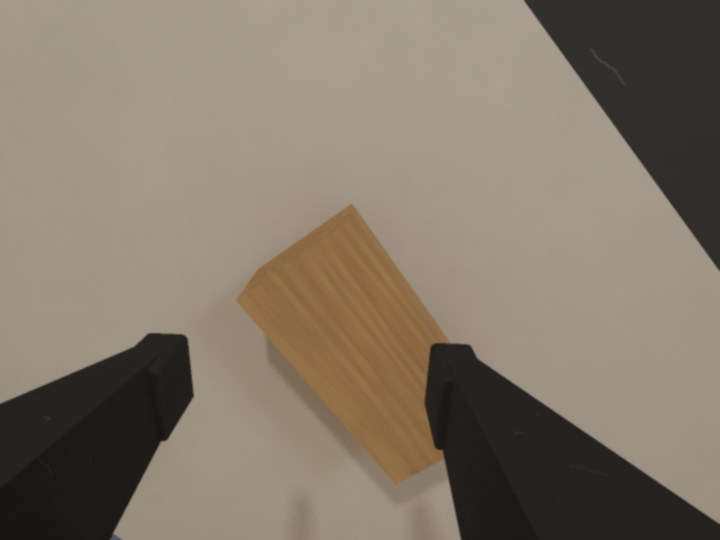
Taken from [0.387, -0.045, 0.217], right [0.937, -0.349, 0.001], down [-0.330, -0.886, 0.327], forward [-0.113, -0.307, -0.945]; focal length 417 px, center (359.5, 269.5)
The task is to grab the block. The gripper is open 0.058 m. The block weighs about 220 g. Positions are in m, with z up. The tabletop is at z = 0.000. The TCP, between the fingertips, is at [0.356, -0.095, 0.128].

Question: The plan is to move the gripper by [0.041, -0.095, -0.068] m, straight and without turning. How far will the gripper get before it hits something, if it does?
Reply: All the way
